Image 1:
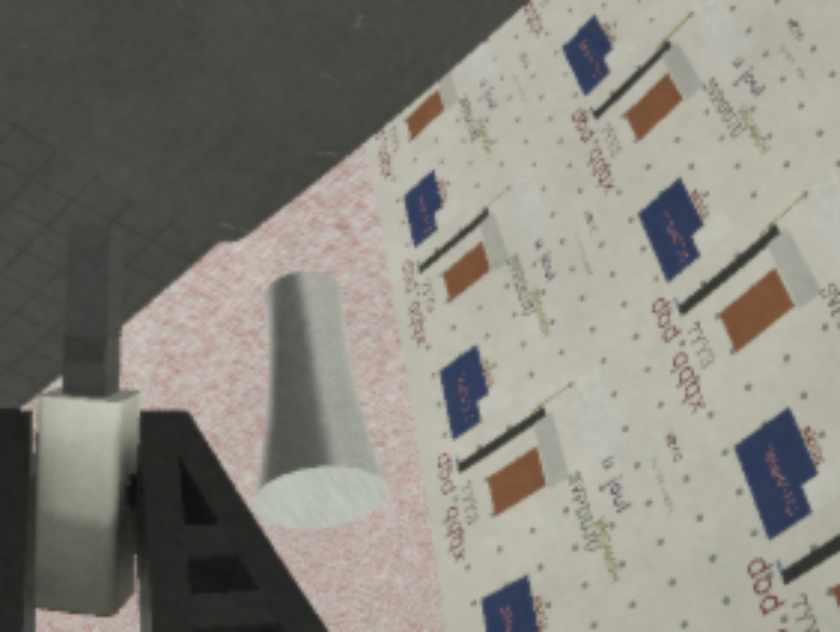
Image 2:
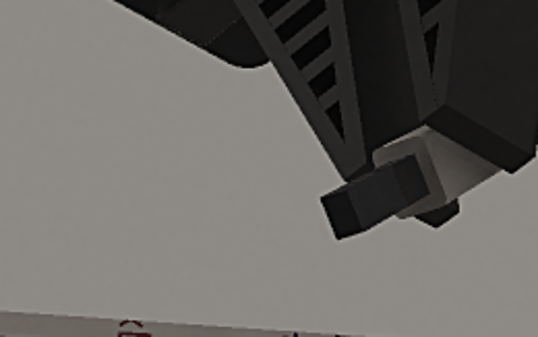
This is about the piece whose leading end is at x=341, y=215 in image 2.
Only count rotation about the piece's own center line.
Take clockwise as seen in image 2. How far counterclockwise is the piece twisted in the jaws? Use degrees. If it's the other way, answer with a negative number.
-15.8
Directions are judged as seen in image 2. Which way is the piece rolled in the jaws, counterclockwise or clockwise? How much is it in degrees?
15.8° clockwise
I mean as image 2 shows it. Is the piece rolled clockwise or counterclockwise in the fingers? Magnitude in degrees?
15.8° clockwise
